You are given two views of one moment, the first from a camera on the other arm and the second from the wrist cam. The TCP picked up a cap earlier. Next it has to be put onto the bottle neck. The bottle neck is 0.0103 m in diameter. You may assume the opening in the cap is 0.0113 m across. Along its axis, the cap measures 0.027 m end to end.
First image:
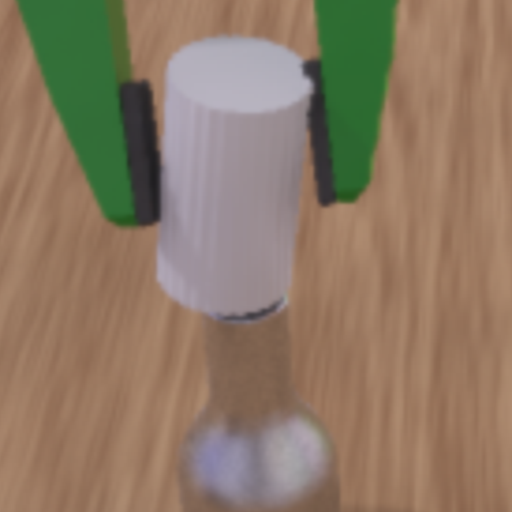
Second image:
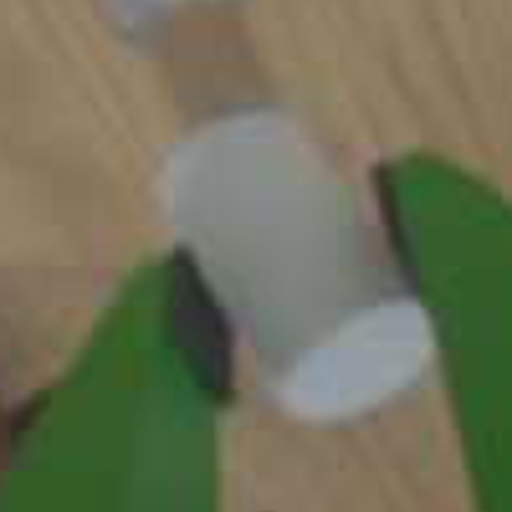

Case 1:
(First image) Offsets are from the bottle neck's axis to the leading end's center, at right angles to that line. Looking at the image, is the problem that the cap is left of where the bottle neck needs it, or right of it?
It's left of it.
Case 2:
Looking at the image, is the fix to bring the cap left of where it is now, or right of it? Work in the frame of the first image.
The fix is to bring it right.
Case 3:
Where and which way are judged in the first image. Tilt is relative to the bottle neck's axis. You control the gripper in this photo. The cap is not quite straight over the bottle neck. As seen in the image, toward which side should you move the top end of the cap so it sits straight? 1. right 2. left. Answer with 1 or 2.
2
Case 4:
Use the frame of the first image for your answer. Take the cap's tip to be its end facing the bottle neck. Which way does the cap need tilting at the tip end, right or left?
Right
